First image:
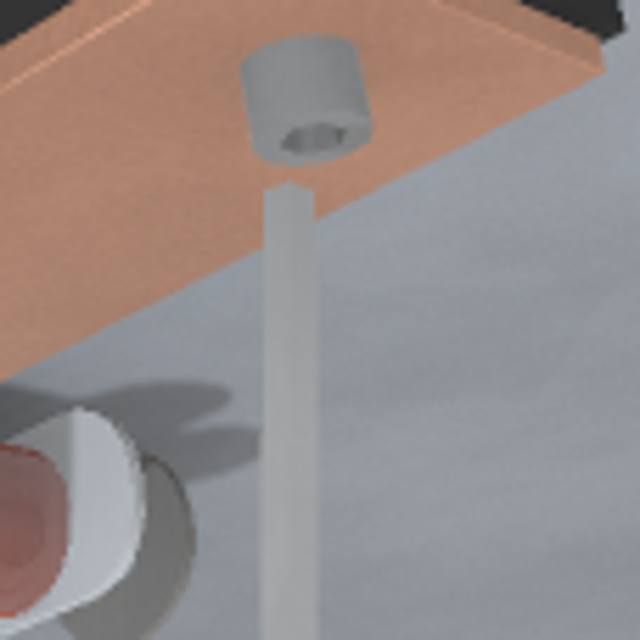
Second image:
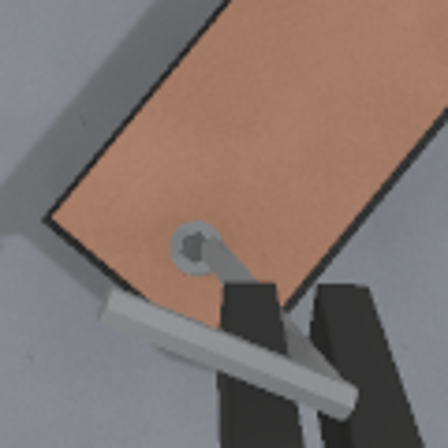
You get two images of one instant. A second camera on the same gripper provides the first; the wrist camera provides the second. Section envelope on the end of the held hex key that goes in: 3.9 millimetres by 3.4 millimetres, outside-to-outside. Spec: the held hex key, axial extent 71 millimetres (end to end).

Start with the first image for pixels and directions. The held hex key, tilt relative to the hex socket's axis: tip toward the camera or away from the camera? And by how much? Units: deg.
away, 17°

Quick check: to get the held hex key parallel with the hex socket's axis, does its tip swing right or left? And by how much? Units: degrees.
left, 7°

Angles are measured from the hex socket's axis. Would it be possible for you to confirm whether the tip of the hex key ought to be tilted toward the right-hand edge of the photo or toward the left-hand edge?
It ought to be tilted toward the left-hand edge.

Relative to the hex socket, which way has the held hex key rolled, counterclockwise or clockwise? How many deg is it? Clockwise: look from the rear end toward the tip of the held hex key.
Unclear from this view: probably between 10° clockwise and 24° counterclockwise. A closer look or another angle would help.
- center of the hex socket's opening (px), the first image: (313, 138)
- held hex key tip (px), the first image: (289, 198)
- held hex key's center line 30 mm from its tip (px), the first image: (289, 581)
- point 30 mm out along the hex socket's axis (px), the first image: (391, 566)
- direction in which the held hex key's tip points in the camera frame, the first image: [0.09, -0.82, 0.56]
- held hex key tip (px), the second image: (212, 249)
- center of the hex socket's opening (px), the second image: (196, 247)
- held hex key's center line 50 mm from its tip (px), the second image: (287, 341)
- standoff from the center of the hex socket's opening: 0.004 m
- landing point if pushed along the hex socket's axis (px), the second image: (213, 250)
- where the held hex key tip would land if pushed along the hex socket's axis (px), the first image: (278, 138)

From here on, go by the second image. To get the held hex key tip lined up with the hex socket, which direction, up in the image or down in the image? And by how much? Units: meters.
0.000 m
